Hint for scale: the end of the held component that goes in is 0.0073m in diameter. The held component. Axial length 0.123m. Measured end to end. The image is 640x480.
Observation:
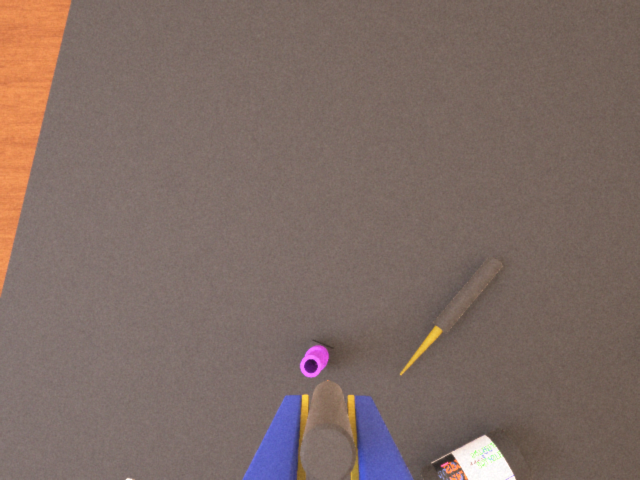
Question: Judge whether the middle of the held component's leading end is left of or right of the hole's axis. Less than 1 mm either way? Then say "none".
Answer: right
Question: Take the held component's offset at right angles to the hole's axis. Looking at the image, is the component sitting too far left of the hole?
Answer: No
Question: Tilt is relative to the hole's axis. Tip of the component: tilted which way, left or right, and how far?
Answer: 1.5° to the left
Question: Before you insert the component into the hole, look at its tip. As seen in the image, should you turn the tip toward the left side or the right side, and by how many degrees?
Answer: The right side, 1.5 degrees
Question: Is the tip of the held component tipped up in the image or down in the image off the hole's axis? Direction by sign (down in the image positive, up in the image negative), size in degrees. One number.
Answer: 0.1
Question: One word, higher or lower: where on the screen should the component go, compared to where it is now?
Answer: higher
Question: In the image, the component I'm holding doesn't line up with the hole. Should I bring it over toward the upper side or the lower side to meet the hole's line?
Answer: upper
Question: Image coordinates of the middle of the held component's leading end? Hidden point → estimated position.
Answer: x=328, y=381
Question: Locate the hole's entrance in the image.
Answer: x=310, y=366
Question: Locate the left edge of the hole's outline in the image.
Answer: x=304, y=366
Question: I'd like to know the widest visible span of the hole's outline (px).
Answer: 15 px
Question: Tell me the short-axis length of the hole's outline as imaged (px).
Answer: 14 px
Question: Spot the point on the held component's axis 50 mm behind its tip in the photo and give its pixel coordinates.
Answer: x=328, y=397
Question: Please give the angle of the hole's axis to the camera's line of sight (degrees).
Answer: 6.7°
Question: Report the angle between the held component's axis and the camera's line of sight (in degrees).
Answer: 7.4°
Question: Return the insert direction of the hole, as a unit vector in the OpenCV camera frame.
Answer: [0.05, 0.23, 0.97]
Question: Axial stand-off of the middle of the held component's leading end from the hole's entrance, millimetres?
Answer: Can't tell exactly from nearly end-on: probably 0 to 16 mm. A side view would settle it.
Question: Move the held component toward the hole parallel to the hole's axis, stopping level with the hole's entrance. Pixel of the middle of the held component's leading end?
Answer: x=328, y=381
